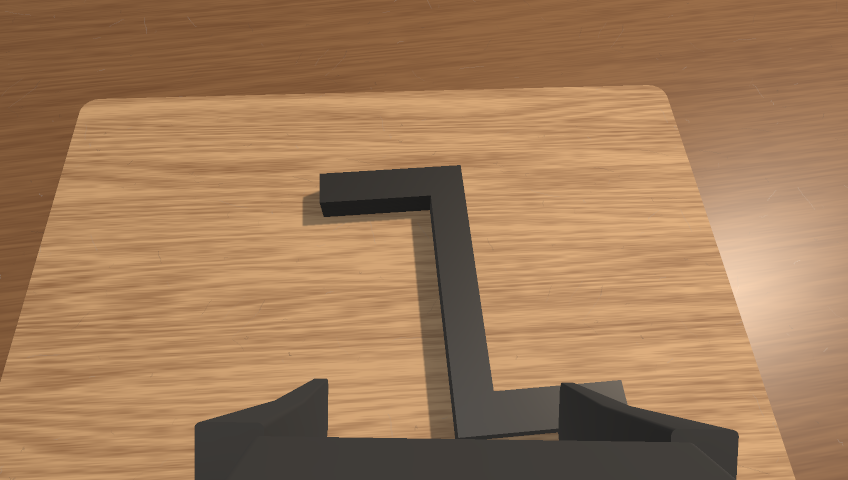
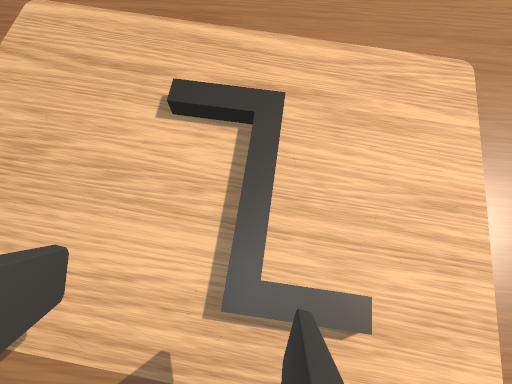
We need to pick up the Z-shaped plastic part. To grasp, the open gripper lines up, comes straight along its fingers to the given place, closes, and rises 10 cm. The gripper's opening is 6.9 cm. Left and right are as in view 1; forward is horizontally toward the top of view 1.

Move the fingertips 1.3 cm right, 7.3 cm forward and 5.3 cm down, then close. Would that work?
Yes
